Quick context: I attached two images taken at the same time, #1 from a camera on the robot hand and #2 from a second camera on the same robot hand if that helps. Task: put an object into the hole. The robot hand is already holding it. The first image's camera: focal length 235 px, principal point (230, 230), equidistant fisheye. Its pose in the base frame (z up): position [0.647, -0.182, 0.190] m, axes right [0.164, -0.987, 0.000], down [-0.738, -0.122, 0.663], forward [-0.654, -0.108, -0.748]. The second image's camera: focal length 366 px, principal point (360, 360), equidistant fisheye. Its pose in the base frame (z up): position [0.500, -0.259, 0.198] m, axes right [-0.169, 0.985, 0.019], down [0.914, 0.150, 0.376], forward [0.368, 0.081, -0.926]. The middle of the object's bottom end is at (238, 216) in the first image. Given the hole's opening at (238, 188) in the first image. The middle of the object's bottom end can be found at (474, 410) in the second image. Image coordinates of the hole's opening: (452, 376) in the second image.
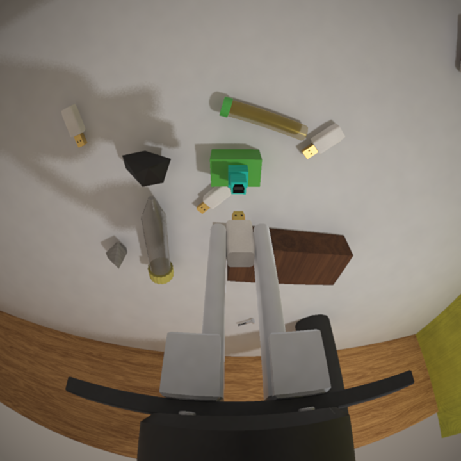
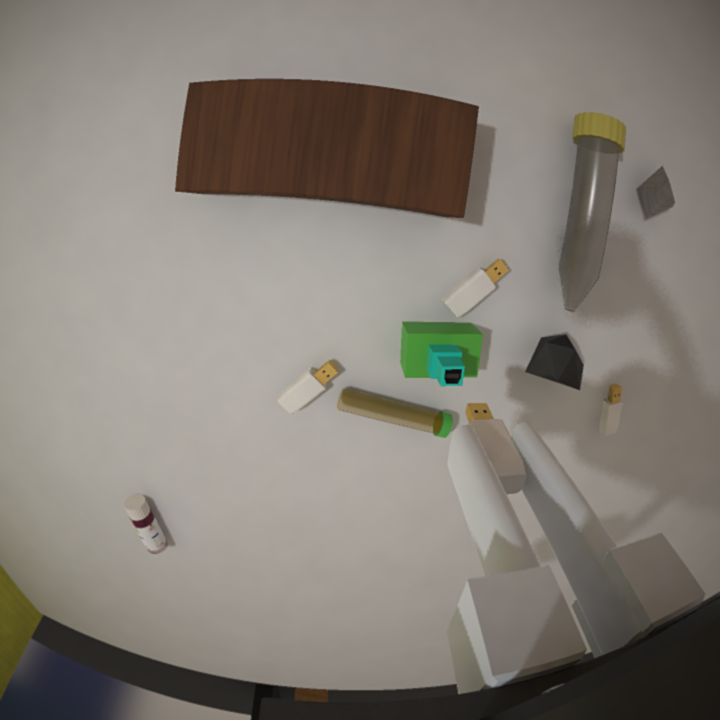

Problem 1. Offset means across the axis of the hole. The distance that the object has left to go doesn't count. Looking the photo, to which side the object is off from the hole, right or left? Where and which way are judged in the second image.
Right
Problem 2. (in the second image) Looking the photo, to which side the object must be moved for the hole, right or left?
Left
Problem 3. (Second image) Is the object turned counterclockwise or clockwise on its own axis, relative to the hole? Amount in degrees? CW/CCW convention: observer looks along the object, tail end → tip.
0.0 degrees
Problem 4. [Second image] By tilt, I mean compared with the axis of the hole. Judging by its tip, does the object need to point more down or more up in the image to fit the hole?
down
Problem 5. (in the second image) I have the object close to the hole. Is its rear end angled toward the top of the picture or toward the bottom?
Bottom
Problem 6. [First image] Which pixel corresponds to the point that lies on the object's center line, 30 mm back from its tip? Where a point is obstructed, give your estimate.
(240, 246)
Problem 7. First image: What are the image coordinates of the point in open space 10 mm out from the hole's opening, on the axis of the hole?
(239, 196)
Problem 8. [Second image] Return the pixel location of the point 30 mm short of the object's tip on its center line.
(497, 463)
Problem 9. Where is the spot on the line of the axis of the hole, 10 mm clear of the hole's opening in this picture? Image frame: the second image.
(458, 386)
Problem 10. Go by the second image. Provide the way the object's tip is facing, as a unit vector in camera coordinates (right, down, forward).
[-0.01, -0.49, 0.87]
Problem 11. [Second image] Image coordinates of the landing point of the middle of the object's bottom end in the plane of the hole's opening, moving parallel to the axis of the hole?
(455, 376)
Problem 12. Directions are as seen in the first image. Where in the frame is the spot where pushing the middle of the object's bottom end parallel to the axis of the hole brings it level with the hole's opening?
(237, 188)
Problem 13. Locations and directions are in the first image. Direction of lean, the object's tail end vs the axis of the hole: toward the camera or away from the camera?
Toward
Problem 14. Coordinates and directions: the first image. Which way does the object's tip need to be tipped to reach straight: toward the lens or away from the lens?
Toward the lens, by 7.0°.
